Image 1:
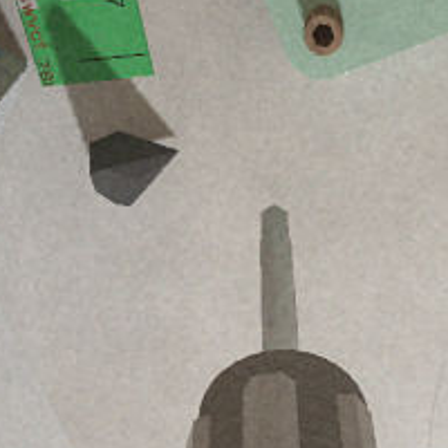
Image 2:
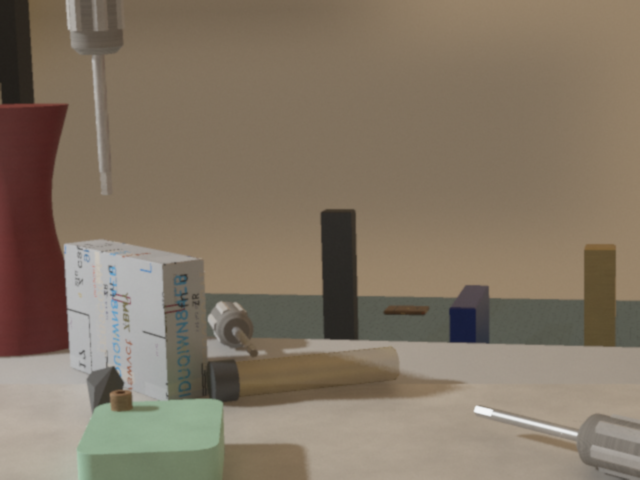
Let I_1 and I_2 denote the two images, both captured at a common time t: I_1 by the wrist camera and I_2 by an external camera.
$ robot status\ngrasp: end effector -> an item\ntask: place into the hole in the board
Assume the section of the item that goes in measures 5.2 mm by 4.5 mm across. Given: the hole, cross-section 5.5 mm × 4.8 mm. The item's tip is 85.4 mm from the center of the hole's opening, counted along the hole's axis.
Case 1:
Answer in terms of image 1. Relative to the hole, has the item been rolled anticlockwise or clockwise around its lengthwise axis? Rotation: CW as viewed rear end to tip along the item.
clockwise

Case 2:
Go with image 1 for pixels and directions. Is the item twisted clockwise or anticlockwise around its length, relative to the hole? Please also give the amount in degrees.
clockwise, 20°

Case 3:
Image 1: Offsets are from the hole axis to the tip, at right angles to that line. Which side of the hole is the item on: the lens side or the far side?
the far side

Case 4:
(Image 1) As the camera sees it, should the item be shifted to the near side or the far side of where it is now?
the near side
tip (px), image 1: (274, 218)
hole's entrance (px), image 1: (323, 35)
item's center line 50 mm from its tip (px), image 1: (281, 370)
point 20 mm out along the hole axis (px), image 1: (319, 64)
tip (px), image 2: (107, 194)
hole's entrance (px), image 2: (121, 392)
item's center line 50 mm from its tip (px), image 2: (99, 76)
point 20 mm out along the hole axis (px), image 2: (118, 347)
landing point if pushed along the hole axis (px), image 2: (116, 388)
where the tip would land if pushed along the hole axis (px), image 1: (302, 56)

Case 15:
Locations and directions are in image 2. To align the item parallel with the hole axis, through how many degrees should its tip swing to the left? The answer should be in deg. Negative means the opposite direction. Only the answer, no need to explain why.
1
